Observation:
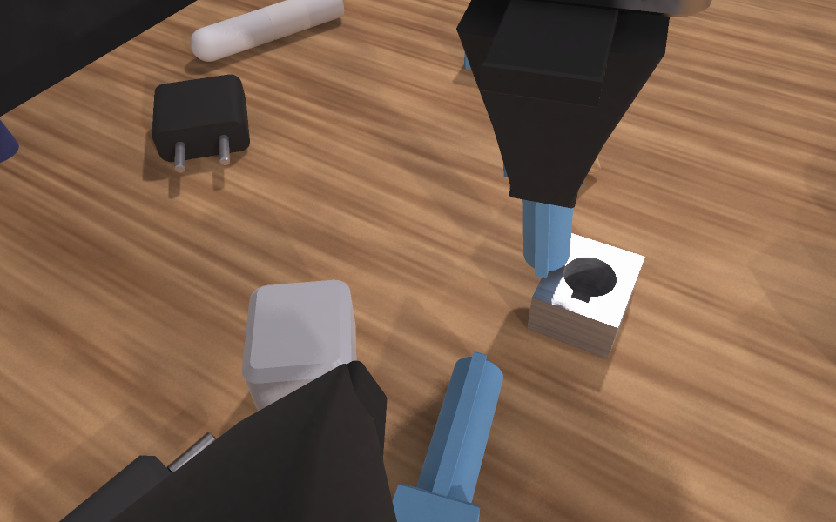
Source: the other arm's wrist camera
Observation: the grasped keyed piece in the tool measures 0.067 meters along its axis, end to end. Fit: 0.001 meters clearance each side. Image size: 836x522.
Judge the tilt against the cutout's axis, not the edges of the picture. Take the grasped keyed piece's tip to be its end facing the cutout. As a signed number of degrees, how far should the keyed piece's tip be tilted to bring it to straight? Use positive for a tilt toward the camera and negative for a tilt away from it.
+5.8°
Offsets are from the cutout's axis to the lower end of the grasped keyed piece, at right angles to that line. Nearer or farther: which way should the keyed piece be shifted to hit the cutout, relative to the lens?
Nearer
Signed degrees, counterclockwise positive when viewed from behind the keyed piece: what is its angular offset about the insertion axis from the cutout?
+9.6
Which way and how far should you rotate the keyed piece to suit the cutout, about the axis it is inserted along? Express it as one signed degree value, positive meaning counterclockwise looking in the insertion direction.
-9.6°
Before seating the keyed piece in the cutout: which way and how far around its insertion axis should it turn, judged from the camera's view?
clockwise 9.6°
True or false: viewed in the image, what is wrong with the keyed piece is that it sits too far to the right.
False
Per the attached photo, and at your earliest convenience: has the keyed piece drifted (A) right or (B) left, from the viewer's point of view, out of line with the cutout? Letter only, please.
B
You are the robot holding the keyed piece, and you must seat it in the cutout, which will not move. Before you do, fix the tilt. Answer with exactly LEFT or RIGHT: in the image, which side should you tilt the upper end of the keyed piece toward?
RIGHT
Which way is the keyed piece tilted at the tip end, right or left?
Right
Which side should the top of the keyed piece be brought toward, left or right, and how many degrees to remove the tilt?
Right, 4.5°
